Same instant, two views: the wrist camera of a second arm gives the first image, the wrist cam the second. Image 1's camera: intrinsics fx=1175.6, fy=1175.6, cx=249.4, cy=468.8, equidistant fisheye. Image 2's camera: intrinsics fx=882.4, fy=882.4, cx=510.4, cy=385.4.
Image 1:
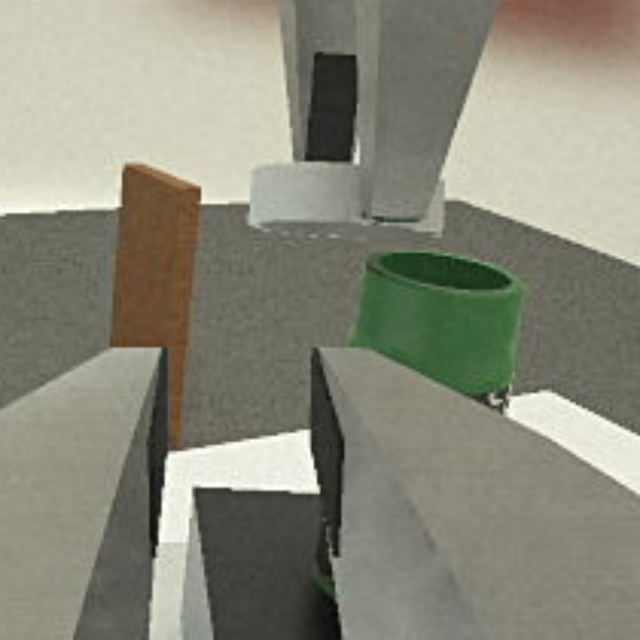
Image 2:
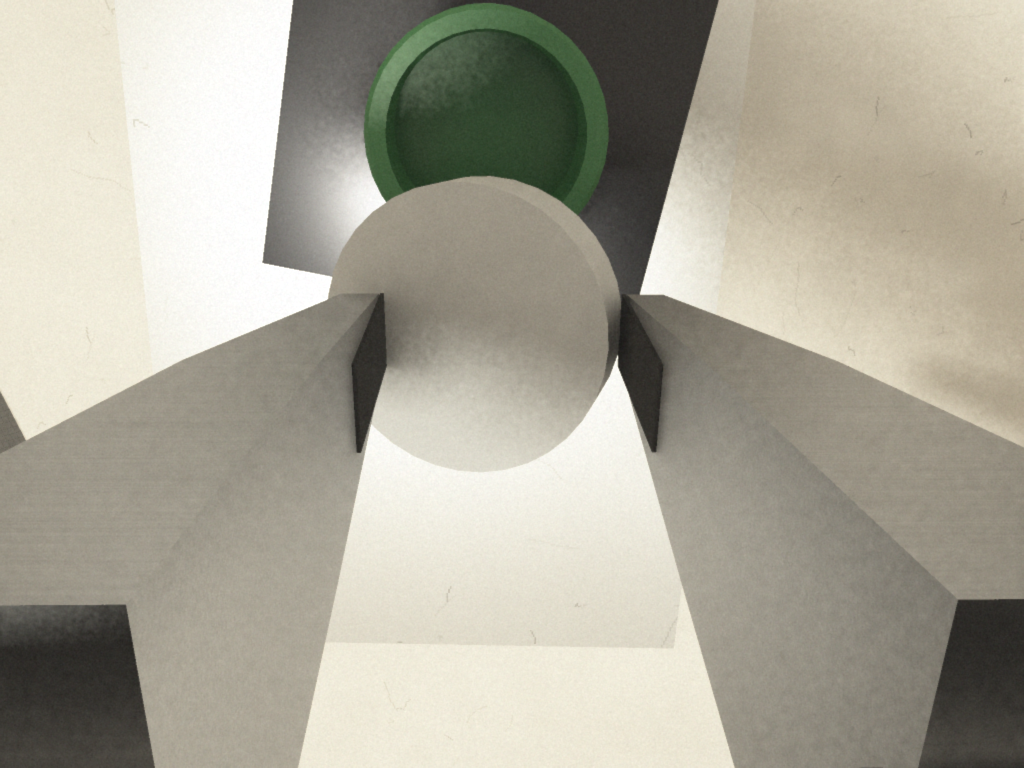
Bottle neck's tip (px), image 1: [445, 270]
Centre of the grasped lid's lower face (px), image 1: [345, 230]
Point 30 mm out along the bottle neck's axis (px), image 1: [461, 170]
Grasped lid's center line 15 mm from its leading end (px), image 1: [348, 177]
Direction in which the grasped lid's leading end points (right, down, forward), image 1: [-0.06, 0.99, 0.12]
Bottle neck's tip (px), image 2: [486, 137]
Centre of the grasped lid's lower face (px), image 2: [486, 316]
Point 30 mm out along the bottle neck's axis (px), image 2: [487, 152]
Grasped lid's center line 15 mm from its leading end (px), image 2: [461, 333]
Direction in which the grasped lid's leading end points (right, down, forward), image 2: [0.28, -0.29, 0.92]
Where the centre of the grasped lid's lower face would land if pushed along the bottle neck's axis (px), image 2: [486, 302]
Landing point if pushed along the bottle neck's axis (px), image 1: [340, 266]
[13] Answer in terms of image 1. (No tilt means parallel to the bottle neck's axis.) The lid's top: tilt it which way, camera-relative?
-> Toward the camera.
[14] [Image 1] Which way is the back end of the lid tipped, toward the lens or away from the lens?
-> Away from the lens
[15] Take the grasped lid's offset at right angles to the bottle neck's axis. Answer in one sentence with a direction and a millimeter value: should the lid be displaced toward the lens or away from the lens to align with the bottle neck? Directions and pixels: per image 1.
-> It should be displaced 14.7 mm away from the lens.
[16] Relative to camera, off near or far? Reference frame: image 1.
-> Near
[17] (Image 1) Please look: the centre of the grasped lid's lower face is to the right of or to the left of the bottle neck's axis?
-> Left
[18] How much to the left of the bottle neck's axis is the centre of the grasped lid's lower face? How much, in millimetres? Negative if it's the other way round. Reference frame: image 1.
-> 30.0
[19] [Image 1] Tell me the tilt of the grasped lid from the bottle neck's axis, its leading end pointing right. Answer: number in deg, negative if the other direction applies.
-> 5
